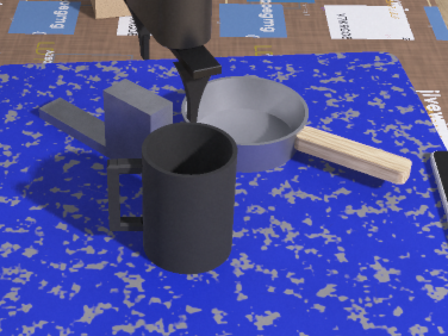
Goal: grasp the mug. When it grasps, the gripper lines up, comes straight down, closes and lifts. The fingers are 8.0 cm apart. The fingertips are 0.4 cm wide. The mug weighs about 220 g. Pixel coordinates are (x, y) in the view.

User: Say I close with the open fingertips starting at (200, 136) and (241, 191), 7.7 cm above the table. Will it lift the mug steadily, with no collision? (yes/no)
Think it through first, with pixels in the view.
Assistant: Way in: clear.
The fingers overlap it by 2.2 cm from their tips.
They meet a corner or a slope.
That's too steep for friction to hold.
Answer: no
